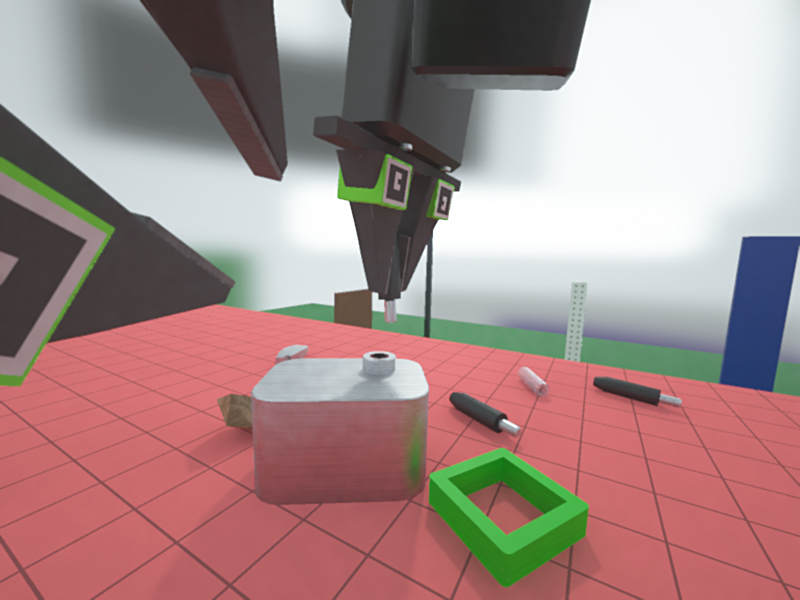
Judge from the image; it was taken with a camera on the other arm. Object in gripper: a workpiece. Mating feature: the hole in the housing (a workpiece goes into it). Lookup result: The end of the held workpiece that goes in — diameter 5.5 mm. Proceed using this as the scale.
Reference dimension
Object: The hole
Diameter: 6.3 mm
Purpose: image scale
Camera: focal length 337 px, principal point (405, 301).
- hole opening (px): (379, 355)
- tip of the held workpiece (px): (390, 322)
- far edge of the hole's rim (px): (379, 353)
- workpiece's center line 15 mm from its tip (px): (389, 290)
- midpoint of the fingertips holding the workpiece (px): (387, 291)
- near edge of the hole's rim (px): (379, 358)
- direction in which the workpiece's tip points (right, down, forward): [0.05, 0.99, 0.10]
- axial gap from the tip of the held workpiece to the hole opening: 13 mm
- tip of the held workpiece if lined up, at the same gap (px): (379, 327)
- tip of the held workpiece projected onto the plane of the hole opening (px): (390, 348)
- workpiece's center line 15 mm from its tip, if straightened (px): (391, 290)

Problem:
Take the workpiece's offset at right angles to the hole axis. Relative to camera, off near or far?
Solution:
Far

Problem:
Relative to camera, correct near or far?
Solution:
Near

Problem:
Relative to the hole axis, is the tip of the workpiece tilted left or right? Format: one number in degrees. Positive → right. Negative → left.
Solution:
4

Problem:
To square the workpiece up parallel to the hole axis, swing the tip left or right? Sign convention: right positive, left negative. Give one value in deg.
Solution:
-4
